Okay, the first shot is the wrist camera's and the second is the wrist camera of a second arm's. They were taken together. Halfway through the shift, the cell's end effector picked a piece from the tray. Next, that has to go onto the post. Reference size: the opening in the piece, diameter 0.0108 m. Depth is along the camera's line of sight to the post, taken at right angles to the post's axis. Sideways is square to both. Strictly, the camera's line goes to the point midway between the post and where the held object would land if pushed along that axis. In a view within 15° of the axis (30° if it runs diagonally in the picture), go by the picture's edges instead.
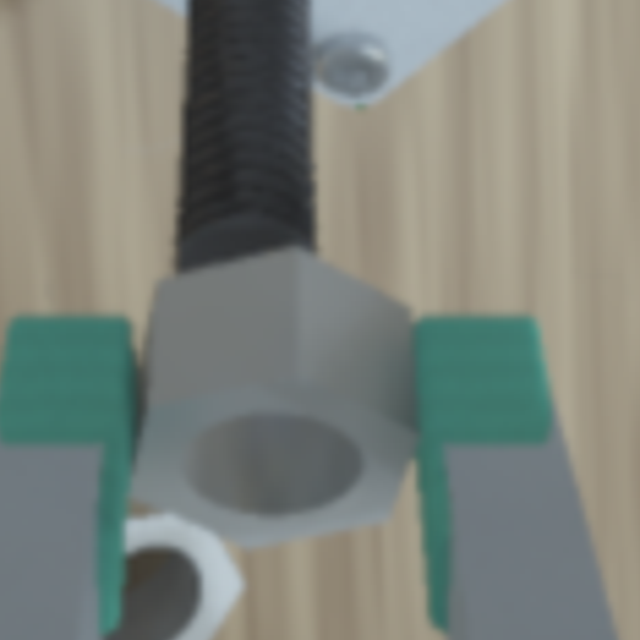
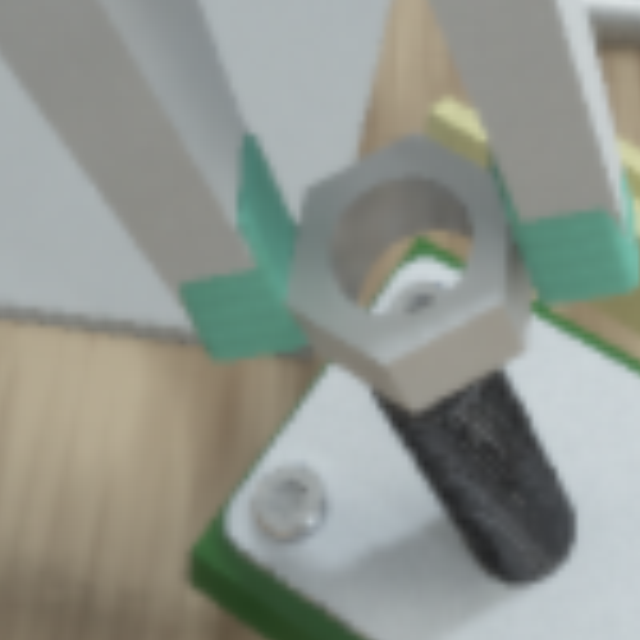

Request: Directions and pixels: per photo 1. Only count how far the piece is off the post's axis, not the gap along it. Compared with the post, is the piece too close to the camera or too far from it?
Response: Too close
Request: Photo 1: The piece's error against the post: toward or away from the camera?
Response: Toward
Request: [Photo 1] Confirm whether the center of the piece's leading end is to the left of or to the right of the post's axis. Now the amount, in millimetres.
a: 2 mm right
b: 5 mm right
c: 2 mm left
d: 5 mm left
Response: a
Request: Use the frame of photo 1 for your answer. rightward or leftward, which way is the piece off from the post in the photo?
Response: rightward
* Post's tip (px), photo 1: [245, 269]
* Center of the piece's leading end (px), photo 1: [272, 334]
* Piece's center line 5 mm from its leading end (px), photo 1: [272, 409]
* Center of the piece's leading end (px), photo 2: [429, 296]
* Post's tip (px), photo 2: [426, 359]
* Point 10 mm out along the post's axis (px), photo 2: [393, 301]
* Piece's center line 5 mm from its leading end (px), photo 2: [412, 266]
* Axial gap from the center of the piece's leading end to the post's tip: 6 mm
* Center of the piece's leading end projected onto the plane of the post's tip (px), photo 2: [448, 332]
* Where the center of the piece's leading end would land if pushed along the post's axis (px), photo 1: [272, 250]
